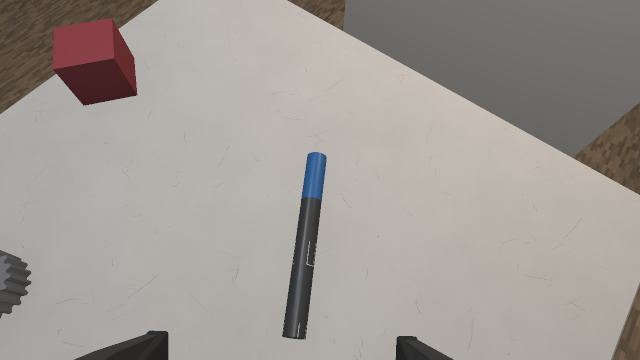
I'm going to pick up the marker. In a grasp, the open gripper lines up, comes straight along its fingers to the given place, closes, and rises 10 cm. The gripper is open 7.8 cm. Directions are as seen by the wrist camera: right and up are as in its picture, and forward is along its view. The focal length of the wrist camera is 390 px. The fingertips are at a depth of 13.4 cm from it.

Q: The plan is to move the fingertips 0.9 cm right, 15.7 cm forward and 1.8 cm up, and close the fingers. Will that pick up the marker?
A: Yes
